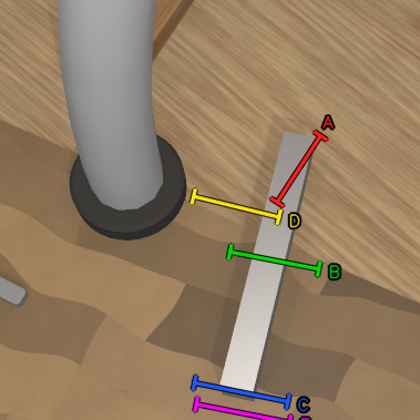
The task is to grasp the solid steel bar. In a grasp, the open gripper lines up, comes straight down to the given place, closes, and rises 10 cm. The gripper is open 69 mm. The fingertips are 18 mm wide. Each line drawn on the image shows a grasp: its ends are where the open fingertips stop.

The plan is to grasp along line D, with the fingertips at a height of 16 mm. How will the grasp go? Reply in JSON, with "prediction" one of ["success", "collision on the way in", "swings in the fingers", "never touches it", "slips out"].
{"prediction": "collision on the way in"}
